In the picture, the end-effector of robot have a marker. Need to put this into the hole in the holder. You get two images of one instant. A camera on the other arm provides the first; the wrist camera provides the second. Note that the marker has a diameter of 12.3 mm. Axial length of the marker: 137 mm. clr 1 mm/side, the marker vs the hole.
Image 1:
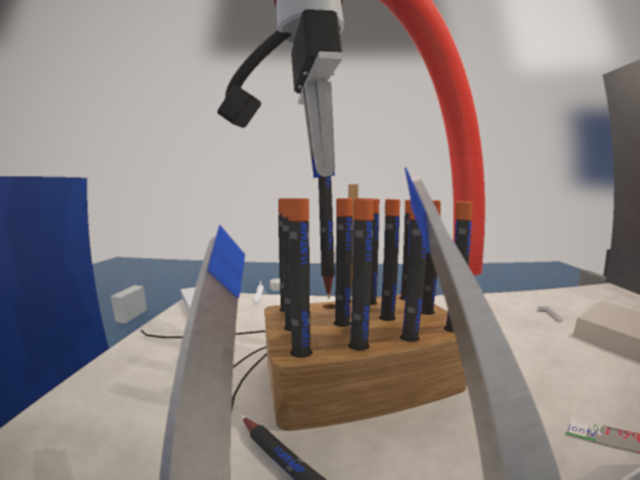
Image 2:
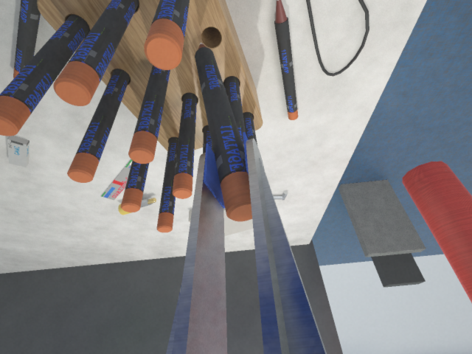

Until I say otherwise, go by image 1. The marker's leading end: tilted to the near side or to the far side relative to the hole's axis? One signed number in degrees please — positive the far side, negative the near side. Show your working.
If it were straight, the marker would be seen about 70° from end-on
It's seen about 78° from end-on
Its rear end leans 78 - 70 = 8° to the far side, so its leading end points to the near side
Final answer: -8
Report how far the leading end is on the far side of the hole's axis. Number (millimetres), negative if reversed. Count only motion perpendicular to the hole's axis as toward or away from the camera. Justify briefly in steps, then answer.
Image 1: leading end at [328, 299], hole at [330, 306]
Image 2: leading end at [200, 43], hole at [211, 37]
Let g be the gap along the axis, d the offset away from image 1's camera, and s the offset to the right in image 1
s ≈ -1.3 mm
In image 1 it looks 5.9 mm out along the axis: 0.93 g + 0.36 d = 5.9
In image 2 it looks -7.3 mm across the axis (right is positive): 0.99 d + 0.17 s = -7.3
Solving: g = 9.1 mm, d = -7.2 mm
Final answer: -7.2
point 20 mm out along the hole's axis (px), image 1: [330, 285]
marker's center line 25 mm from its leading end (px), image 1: [327, 271]
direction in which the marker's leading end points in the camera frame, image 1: [0.03, 1.00, 0.00]
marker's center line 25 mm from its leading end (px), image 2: [205, 59]
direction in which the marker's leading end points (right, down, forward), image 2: [-0.20, -0.75, 0.63]
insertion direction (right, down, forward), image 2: [-0.07, -0.80, 0.60]
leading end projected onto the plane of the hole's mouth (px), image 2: [201, 37]
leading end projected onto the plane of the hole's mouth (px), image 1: [328, 309]
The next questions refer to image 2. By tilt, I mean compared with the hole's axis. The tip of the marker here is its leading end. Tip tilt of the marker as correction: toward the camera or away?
As correction, the tip should be tilted 4° toward the camera.
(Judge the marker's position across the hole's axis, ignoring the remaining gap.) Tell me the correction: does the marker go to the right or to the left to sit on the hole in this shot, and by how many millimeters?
To the right, 7.3 millimeters
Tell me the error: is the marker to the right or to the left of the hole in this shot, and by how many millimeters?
To the left, 7.3 millimeters
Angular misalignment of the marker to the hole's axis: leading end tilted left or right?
left
